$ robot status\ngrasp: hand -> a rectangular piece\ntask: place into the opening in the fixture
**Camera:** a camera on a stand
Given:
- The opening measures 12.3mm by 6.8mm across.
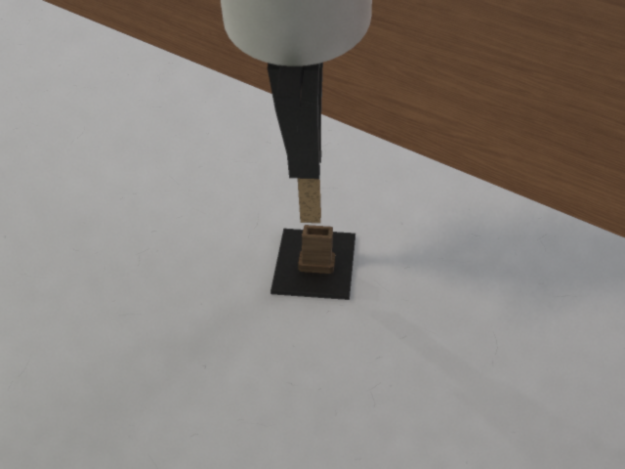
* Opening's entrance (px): x=317, y=230
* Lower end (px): x=310, y=218
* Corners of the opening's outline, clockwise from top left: x=307, y=227, x=328, y=228, x=327, y=234, x=306, y=233
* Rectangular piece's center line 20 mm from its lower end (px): x=309, y=197
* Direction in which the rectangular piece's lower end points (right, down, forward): [0.03, 0.58, 0.81]
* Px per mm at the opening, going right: 1.7
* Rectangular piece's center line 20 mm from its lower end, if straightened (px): x=311, y=189
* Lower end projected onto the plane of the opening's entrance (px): x=310, y=237

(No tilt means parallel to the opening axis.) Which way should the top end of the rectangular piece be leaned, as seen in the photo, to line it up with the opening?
Right

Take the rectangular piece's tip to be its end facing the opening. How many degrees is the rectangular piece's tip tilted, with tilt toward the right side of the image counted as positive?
2°

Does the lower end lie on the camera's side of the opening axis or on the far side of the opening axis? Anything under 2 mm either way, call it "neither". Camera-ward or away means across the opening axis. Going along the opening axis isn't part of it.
Camera's side

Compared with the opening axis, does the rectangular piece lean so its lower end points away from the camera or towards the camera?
Away

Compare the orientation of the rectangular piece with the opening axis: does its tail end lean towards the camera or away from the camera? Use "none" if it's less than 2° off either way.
Towards

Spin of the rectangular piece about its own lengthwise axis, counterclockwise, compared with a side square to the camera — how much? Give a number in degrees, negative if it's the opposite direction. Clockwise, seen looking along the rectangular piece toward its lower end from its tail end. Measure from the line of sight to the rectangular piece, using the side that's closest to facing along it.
-6
